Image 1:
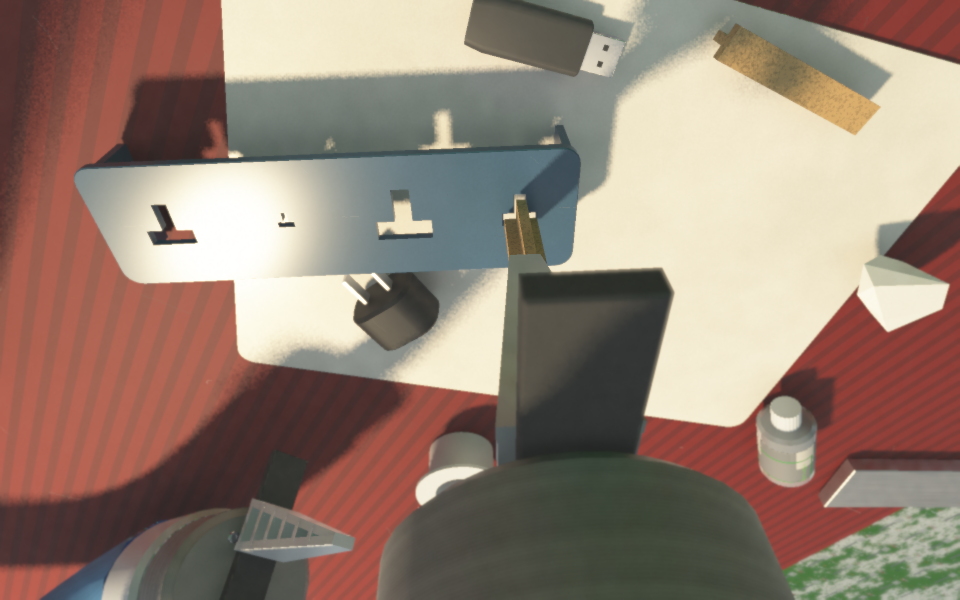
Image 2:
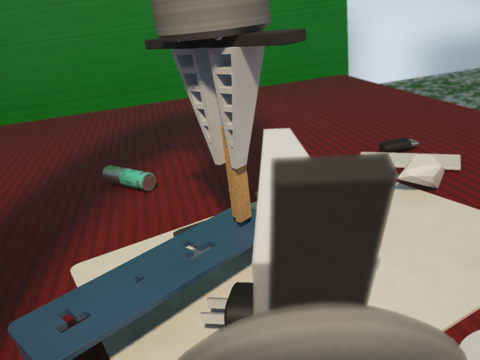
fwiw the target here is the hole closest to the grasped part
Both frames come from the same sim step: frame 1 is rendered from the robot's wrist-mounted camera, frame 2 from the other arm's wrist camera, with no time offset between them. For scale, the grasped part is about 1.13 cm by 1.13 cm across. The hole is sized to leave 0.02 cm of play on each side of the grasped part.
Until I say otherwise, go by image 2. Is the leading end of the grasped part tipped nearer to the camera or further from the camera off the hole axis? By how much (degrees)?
0°
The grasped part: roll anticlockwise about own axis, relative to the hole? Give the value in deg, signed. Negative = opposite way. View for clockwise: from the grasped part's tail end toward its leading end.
0
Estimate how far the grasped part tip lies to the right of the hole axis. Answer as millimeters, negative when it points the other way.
0.0
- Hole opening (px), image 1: (519, 210)
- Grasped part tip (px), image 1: (520, 213)
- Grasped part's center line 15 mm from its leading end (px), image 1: (524, 237)
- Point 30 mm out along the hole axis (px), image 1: (528, 258)
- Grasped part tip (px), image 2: (240, 217)
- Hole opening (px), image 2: (240, 221)
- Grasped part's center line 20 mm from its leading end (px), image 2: (236, 190)
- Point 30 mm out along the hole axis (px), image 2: (235, 180)
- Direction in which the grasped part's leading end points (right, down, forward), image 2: [0.11, 0.93, 0.36]
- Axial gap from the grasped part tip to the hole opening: 2.8 mm
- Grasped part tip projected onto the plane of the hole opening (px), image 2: (240, 221)
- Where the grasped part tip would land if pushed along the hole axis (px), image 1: (520, 209)
